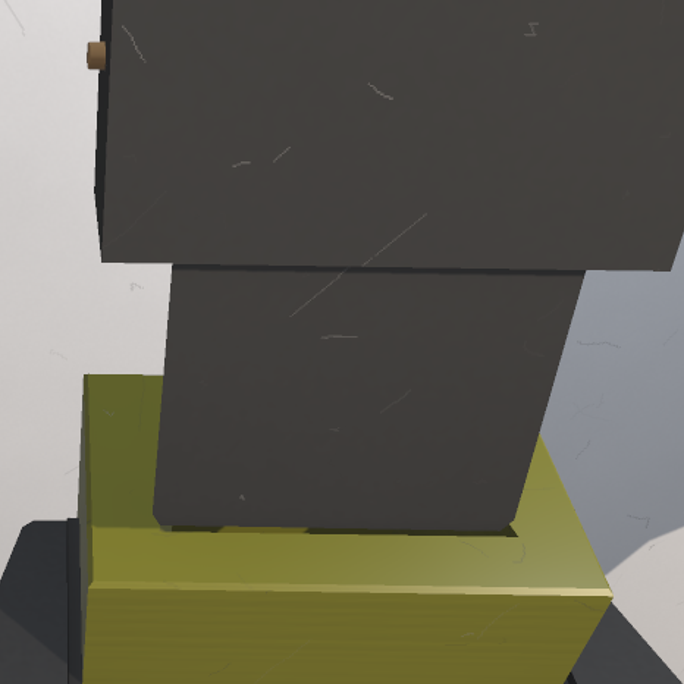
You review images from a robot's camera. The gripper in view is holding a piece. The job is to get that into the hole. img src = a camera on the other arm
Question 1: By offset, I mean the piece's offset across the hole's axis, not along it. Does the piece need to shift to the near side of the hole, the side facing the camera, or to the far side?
far
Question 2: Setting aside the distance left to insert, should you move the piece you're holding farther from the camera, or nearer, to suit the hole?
Farther
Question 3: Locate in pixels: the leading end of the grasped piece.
(313, 485)
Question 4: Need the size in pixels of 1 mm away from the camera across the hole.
8.0
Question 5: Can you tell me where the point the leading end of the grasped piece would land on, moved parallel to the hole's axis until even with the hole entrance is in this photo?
(304, 519)
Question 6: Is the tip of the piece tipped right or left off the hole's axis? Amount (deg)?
Right, 4 deg
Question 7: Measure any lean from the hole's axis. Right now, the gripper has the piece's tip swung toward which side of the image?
Right
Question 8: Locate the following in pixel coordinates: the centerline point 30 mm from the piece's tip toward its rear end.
(383, 68)
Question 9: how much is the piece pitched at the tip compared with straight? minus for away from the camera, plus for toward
+13°
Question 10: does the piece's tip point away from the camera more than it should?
no
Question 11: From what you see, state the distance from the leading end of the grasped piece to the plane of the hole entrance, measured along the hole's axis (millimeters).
3.7 mm
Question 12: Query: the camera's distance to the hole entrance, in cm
9.4 cm
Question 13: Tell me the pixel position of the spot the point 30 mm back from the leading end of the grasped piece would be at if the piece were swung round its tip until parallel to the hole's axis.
(409, 105)
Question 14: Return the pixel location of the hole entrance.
(323, 470)
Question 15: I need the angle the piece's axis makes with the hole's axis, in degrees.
13 deg
